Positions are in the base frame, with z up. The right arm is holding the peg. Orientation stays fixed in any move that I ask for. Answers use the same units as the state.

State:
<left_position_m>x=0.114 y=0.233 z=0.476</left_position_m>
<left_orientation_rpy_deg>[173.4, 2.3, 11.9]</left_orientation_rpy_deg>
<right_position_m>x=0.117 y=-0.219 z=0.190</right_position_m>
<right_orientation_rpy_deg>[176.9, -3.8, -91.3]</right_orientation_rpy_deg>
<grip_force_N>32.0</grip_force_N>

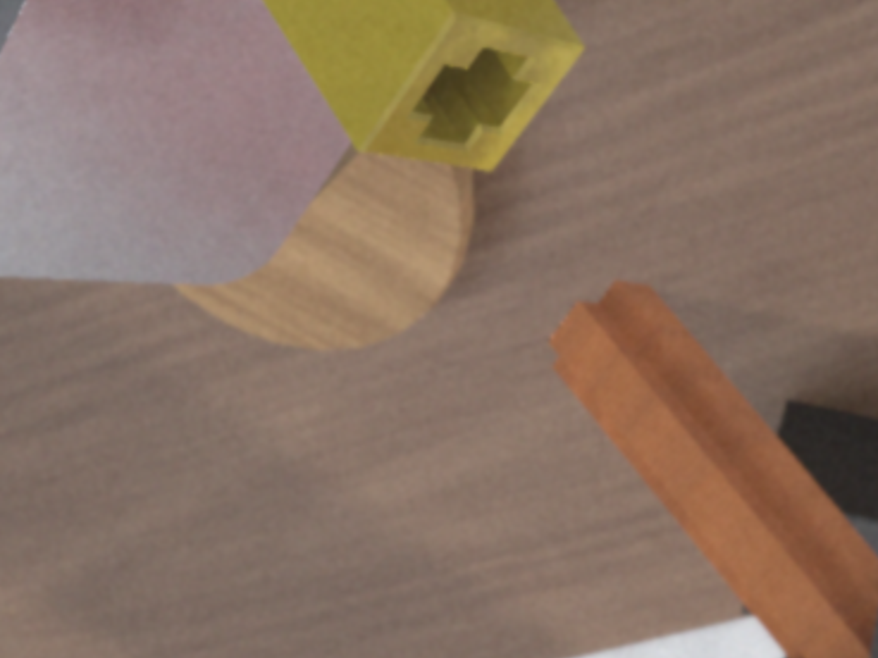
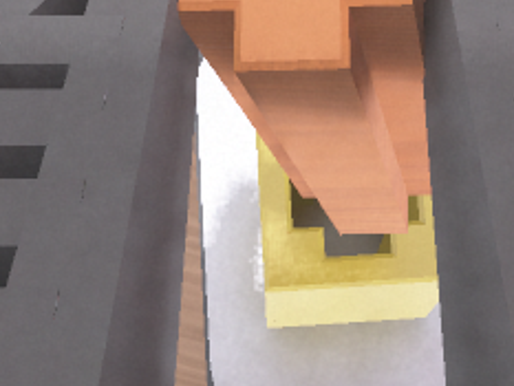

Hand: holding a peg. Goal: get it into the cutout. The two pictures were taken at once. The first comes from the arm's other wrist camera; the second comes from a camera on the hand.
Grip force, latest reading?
32.0 N

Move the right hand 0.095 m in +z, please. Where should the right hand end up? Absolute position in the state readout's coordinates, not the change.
x=0.117 y=-0.219 z=0.285
